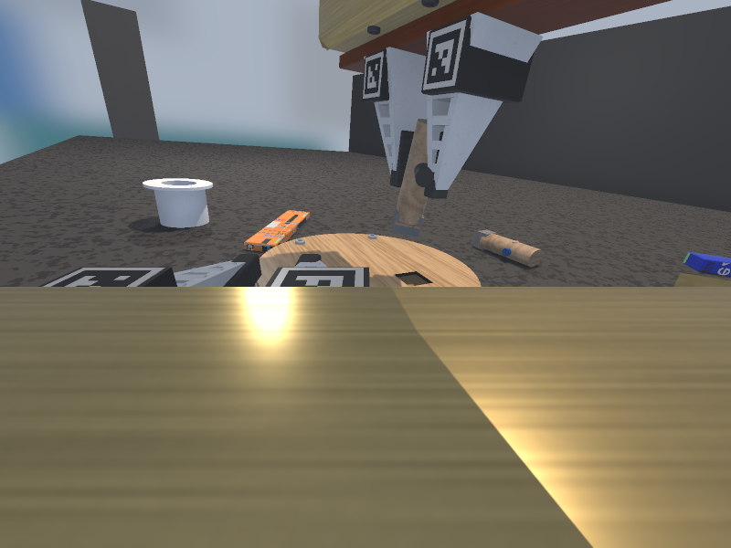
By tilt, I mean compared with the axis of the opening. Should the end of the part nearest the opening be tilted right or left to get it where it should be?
right
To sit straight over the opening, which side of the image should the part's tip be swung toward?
Right
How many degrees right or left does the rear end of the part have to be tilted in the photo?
7° left.
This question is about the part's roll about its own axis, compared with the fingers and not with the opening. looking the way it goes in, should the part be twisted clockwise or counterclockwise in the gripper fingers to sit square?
counterclockwise
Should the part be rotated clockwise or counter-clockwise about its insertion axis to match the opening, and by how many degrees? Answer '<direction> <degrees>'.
counter-clockwise 31
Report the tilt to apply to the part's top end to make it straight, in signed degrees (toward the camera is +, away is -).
-9°
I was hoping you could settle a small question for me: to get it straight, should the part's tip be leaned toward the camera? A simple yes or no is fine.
Yes
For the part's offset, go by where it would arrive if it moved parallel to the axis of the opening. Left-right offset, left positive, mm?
7.8 mm
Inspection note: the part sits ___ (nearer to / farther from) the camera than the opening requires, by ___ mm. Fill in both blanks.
Farther from, 2.6 mm
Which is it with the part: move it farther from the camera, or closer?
Move it closer to the camera, 2.6 mm.
